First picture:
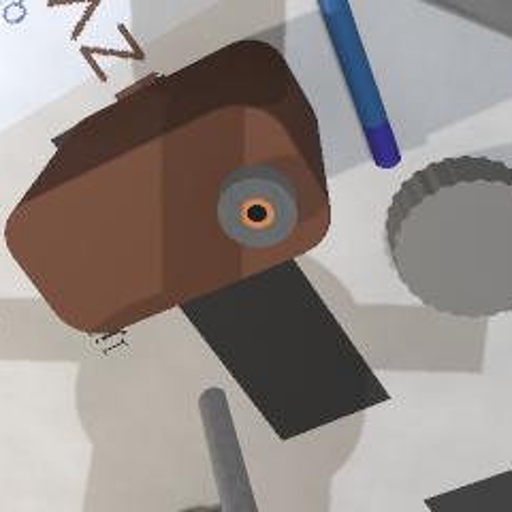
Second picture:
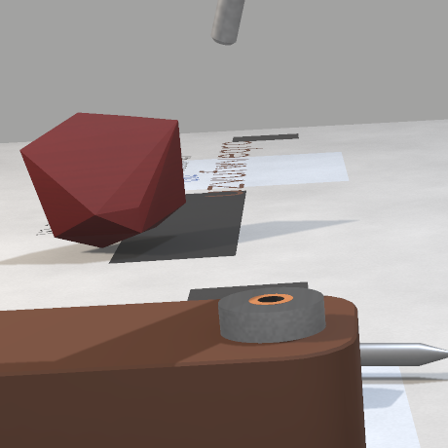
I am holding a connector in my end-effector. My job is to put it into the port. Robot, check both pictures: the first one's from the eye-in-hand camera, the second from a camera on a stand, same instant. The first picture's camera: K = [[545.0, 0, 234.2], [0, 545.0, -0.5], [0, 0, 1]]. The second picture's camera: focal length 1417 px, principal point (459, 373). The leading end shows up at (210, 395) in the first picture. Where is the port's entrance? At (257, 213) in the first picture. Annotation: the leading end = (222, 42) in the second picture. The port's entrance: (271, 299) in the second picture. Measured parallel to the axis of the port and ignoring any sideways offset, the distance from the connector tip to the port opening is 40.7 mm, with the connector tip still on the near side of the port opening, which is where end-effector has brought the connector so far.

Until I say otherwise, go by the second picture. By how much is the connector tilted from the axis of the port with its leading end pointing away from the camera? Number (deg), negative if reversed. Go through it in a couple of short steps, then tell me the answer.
If it were straight, the connector would be seen about 87° from end-on
It's seen about 75° from end-on
Its tail end leans 87 - 75 = 12° toward the camera, so its leading end points away from the camera
Final answer: 12

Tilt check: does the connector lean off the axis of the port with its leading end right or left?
left

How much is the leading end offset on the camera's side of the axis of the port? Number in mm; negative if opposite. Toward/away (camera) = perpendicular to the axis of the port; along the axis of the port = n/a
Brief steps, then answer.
The second picture: leading end at (222, 42), port at (271, 299)
The first picture: leading end at (210, 395), port at (257, 213)
Let g be the gap along the axis, d the offset away from the second picture's camera, and s the offset to the right in the second picture
s ≈ -4.2 mm
In the second picture it looks 40.3 mm out along the axis: 0.97 g + 0.23 d = 40.3
In the first picture it looks 24.5 mm out along the axis: 0.6 g - 0.64 d - 0.48 s = 24.5
Solving: g = 40.8 mm, d = 3.1 mm
Final answer: -3.1
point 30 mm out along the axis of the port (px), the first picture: (250, 333)
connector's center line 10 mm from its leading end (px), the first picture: (229, 470)
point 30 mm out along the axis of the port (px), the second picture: (255, 112)
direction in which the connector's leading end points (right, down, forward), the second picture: [-0.27, 0.86, 0.43]
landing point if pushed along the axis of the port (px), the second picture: (244, 297)
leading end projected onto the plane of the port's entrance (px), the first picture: (233, 212)
